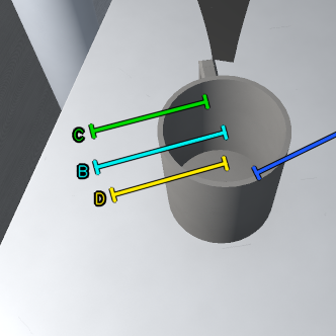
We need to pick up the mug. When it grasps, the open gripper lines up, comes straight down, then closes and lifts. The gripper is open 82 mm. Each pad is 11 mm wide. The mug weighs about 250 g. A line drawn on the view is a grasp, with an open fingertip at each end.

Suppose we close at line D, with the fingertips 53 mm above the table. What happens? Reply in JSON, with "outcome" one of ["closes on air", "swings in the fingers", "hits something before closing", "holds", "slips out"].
{"outcome": "holds"}
